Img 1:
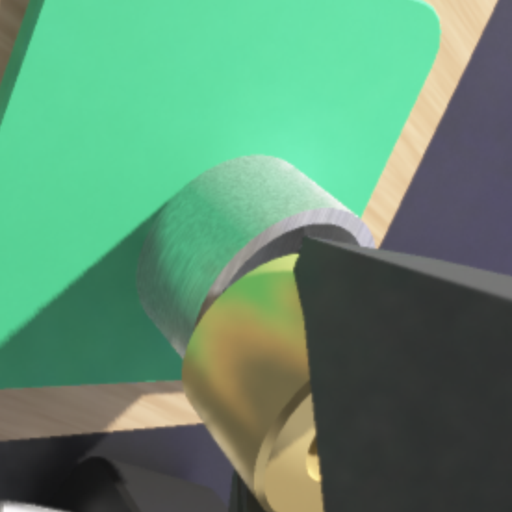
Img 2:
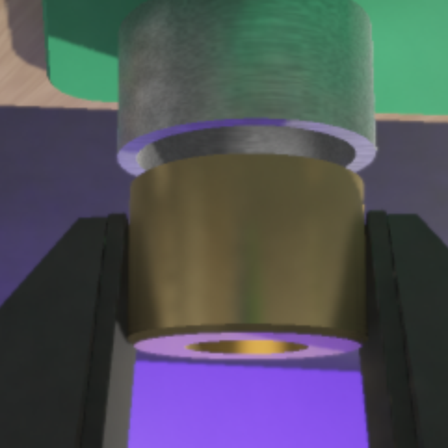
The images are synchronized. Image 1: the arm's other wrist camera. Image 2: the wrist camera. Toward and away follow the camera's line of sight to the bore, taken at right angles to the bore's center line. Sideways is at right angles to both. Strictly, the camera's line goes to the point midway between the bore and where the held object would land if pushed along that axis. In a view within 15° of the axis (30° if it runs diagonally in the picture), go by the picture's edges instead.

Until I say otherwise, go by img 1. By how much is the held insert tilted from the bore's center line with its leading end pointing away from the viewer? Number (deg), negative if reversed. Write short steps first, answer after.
If it were straight, the held insert would be seen about 54° from end-on
It's seen about 53° from end-on
Its back end leans 54 - 53 = 1° toward the viewer, so its leading end points away from the viewer
So: 1

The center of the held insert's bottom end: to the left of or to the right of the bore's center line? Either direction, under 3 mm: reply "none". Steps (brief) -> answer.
Leading end at (272, 340), bore at (289, 306)
Gap along the axis ≈ 4.8 mm
Pushed straight in, it lands at (248, 314)
Its miss has a component of 35.0 px to the left
Scale that way ≈ 8.8 px/mm
Offset = 35.0 / 8.8 = 4.0 mm
So: left

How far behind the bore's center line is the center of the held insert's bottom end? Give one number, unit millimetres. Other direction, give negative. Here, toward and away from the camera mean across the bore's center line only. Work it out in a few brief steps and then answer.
Img 1: leading end at (272, 340), bore at (289, 306)
Img 2: leading end at (245, 190), bore at (245, 159)
Let g be the gap along the axis, d the offset away from img 1's camera, and s the offset to the right in img 1
s ≈ -4.0 mm
In img 1 it looks 1.1 mm out along the axis: 0.8 g + 0.6 d + 0.01 s = 1.1
In img 2 it looks 0.0 mm across the axis (right is positive): -0.67 d + 0.75 s = 0.0
Solving: g = 4.8 mm, d = -4.5 mm
So: -4.5

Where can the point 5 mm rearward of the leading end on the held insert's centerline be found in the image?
(297, 369)

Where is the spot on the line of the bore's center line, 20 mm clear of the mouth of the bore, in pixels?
(405, 420)

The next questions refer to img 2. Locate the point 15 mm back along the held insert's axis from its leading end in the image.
(246, 346)

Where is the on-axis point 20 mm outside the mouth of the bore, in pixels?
(247, 354)

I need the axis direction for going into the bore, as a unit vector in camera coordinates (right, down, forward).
[0.00, -0.99, 0.15]

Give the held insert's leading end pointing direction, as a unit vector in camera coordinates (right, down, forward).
[0.01, -0.98, 0.19]

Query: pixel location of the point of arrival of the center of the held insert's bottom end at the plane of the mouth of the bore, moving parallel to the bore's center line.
(245, 142)
